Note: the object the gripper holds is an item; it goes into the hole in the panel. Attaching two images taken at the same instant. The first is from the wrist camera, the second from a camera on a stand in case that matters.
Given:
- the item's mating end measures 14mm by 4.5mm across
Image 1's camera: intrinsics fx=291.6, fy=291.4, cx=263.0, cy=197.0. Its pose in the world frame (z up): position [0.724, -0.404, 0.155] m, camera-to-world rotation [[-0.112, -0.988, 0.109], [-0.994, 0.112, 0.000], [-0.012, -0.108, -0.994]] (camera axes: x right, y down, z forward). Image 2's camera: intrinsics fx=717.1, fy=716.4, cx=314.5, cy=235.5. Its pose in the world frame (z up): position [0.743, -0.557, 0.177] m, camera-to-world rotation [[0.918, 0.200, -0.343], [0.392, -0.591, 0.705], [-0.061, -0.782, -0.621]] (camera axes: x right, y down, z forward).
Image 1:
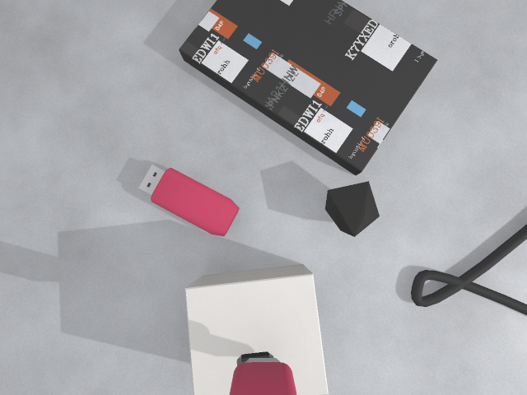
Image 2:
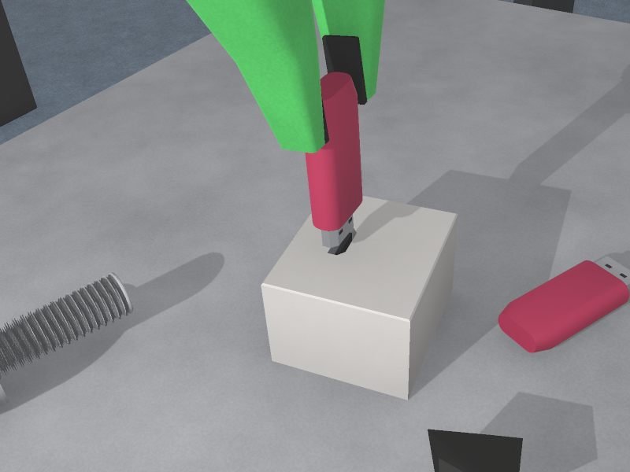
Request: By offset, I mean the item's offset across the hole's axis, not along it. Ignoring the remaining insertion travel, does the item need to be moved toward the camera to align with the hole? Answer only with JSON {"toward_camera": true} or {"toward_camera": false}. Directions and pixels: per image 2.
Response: {"toward_camera": false}

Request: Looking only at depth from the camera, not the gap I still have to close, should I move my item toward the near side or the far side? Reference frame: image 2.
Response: Toward the far side.

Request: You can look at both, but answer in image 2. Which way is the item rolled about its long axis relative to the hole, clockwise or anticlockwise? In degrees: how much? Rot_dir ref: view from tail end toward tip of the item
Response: 6.4° clockwise

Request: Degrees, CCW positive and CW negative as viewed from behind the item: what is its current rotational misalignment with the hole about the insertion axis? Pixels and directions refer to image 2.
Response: -6.4°

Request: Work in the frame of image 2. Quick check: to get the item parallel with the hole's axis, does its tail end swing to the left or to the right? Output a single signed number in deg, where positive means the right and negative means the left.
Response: 1.2

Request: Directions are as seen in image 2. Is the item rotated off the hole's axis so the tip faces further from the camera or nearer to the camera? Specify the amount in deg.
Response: 0.5° further

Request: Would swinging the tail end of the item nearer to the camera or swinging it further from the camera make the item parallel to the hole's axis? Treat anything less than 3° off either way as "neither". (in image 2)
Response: neither

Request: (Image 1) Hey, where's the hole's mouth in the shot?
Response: [255, 359]

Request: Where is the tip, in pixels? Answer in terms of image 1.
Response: [262, 363]

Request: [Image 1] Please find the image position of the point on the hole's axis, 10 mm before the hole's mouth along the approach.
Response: [254, 372]

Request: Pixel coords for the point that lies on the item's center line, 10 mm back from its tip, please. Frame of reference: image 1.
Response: [263, 377]

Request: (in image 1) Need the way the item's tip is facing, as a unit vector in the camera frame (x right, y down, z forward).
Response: [-0.01, 0.09, 1.00]

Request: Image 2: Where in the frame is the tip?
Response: [339, 235]

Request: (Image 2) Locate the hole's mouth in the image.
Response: [343, 240]

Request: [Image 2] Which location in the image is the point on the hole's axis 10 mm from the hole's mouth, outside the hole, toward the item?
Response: [342, 215]

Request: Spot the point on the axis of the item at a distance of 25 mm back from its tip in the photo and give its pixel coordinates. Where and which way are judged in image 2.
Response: [334, 167]

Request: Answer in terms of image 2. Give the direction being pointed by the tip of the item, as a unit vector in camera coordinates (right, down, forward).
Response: [0.08, 0.78, 0.63]

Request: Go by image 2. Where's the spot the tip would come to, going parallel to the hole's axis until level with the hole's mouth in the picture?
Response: [340, 246]

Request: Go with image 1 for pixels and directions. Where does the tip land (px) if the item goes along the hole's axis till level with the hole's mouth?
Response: [263, 358]

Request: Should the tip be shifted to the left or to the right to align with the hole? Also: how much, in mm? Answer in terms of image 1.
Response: 3.1 mm left

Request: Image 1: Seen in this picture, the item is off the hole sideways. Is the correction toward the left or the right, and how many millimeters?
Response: Toward the left, 3.1 mm
